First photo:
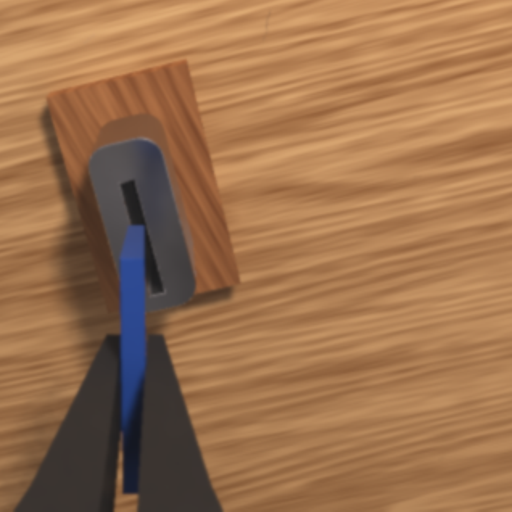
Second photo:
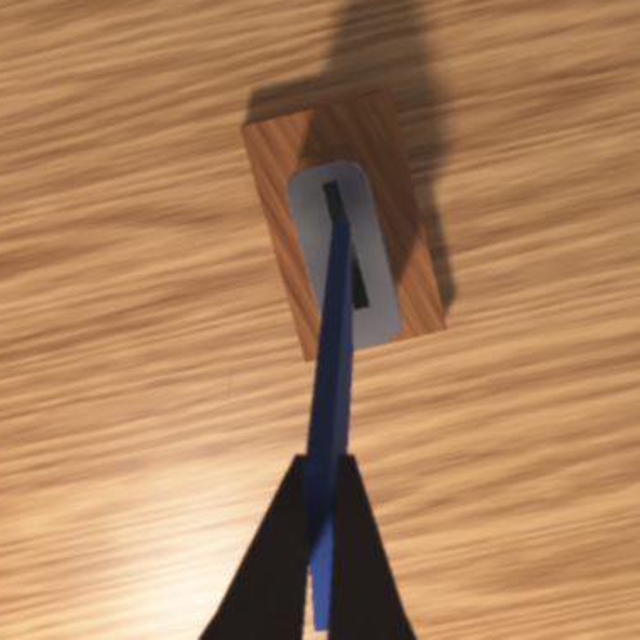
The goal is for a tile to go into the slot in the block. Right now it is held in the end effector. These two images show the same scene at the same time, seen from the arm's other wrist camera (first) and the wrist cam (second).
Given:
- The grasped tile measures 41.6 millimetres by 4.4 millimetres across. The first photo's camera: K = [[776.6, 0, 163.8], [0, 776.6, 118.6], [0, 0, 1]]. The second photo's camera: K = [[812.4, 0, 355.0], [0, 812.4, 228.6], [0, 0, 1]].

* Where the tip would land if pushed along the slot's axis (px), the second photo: (346, 247)
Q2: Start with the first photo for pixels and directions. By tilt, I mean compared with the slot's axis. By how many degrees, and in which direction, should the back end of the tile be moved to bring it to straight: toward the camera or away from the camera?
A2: 17°, away from the camera
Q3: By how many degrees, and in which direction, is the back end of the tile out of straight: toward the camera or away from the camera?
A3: 17°, toward the camera
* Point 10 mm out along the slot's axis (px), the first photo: (141, 250)
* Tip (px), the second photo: (343, 290)
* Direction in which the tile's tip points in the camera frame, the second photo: [0.03, -0.50, 0.86]
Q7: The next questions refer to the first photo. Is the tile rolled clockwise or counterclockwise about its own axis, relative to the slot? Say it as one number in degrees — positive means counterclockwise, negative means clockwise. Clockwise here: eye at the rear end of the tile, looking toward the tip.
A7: -13
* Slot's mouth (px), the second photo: (345, 246)
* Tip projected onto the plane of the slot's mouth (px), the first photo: (142, 238)
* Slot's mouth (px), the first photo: (142, 239)
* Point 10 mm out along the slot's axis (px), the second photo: (345, 254)
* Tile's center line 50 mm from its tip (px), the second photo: (332, 425)
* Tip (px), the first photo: (137, 298)
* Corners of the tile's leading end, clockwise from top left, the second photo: (332, 221), (350, 221), (353, 352), (337, 352)
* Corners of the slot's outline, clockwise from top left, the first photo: (119, 183), (134, 180), (164, 292), (150, 296)
